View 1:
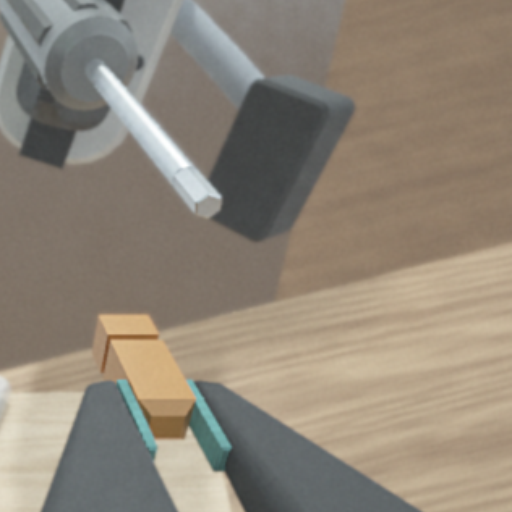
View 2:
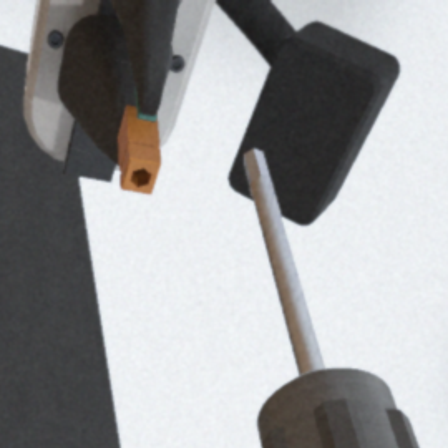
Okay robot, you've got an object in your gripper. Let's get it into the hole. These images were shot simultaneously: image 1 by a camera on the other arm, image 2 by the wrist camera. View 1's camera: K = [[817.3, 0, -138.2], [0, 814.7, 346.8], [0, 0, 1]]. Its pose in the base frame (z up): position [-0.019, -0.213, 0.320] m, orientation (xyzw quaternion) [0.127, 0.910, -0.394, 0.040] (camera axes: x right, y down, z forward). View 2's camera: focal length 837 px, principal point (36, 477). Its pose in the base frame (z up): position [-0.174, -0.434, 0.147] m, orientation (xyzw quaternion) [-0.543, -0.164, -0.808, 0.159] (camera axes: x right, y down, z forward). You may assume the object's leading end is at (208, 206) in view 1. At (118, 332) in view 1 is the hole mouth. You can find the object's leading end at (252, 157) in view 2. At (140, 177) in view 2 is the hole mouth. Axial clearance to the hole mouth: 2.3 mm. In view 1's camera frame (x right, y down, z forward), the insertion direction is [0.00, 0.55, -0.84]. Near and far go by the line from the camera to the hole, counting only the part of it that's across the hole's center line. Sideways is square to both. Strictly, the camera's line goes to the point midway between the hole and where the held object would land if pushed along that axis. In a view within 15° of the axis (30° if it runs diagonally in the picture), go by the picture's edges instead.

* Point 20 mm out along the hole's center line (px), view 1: (89, 274)
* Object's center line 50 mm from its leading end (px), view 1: (116, 95)
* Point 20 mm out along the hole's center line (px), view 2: (144, 233)
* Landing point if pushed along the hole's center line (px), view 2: (251, 151)
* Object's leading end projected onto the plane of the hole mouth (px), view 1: (214, 212)
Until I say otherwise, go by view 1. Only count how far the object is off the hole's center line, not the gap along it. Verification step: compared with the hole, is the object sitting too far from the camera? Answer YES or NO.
NO
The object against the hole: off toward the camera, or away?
toward the camera
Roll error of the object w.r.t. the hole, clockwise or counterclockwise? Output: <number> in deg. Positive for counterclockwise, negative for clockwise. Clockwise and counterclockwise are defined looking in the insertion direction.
17.6
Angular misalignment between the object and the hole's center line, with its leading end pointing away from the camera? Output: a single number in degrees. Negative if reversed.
2.6
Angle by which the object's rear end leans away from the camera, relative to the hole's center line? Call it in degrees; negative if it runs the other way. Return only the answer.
-2.6
